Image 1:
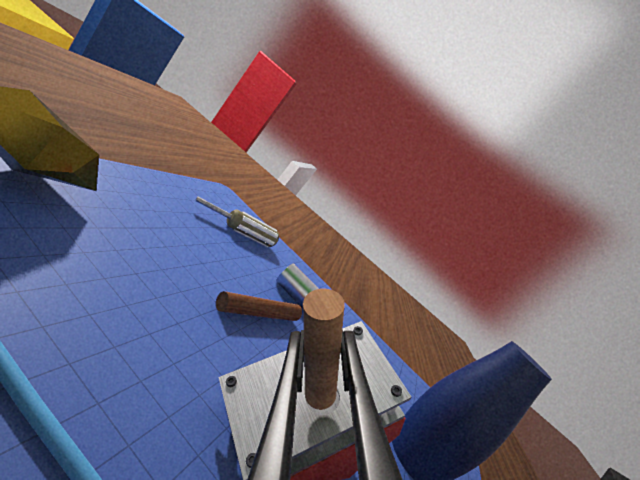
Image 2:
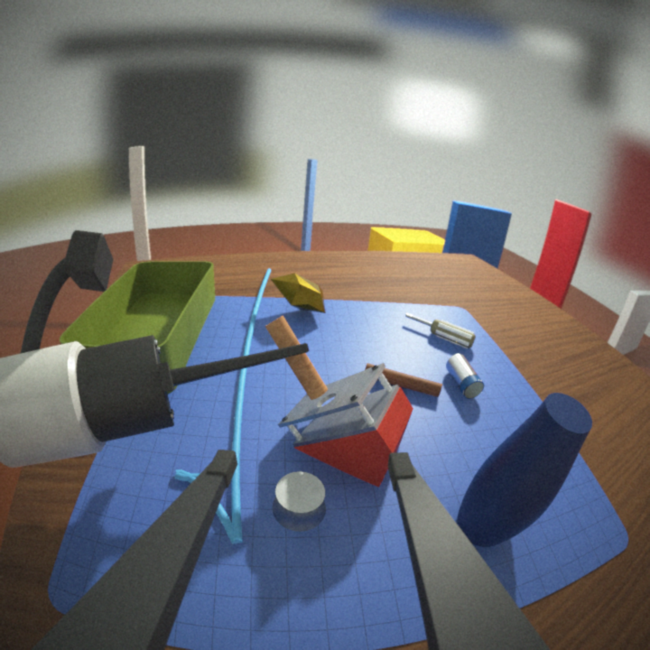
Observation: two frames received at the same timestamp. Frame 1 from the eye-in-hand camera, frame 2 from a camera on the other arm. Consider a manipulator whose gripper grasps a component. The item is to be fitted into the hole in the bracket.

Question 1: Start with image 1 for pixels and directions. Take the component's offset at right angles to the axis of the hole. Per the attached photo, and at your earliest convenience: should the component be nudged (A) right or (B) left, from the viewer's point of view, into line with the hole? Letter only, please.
A
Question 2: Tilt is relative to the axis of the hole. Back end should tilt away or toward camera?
toward
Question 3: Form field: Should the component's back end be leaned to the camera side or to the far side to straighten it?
The back end should be leaned 2.4° to the camera side.
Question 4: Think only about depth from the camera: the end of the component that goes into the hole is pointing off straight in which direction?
Toward the camera
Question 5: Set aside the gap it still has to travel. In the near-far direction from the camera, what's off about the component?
It's too near the camera.
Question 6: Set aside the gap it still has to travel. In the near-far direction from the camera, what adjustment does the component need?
Move it farther from the camera.
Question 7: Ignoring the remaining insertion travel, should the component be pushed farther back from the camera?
Yes.
